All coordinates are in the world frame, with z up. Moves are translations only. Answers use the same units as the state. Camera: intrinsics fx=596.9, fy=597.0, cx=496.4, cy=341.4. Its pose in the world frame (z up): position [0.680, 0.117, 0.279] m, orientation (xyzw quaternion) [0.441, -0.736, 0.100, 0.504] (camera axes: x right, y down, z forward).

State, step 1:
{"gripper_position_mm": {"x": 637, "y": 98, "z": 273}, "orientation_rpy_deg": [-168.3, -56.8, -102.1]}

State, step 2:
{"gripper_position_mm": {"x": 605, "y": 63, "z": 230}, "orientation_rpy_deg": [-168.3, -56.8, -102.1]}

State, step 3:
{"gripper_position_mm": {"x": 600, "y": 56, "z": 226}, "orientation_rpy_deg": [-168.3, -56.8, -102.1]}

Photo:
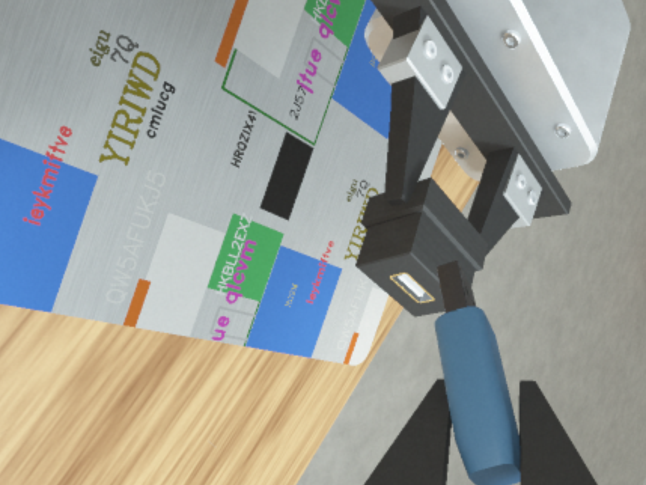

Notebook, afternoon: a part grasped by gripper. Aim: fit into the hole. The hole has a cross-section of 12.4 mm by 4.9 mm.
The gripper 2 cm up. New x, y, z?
{"x": 600, "y": 56, "z": 246}
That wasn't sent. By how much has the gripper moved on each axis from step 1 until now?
{"x": -37, "y": -42, "z": -47}
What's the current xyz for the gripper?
{"x": 600, "y": 56, "z": 226}
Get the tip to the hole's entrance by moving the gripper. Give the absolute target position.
{"x": 578, "y": 40, "z": 196}
